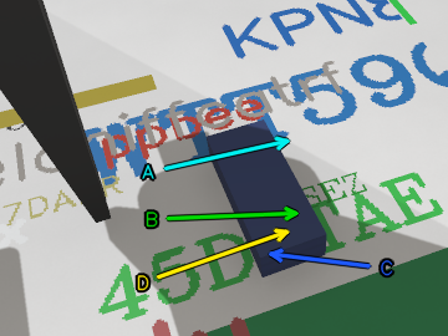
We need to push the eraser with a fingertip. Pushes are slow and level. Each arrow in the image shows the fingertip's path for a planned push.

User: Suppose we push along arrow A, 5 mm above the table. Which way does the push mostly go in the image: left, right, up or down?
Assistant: right

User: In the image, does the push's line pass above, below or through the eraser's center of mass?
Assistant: Above it

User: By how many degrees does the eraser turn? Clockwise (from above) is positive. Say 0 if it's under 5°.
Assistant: 47
